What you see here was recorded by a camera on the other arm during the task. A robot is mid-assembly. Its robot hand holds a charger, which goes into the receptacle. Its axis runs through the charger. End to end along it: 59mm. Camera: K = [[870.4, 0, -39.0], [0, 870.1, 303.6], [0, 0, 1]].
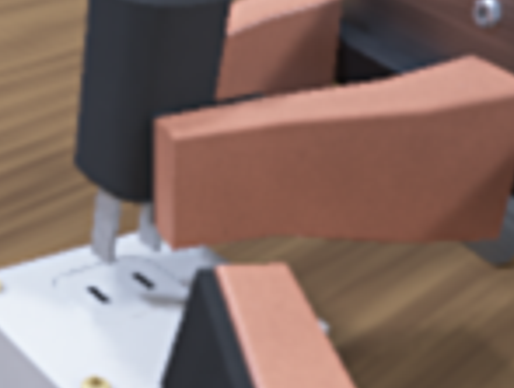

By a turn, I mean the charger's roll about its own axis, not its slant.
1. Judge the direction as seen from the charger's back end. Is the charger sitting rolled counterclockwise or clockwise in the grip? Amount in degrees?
counterclockwise, 19 degrees
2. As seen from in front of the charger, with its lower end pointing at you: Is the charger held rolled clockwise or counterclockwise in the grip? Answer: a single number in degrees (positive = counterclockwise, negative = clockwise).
-19
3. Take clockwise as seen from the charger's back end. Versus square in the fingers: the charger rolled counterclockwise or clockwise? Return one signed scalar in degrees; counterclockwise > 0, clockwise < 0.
19
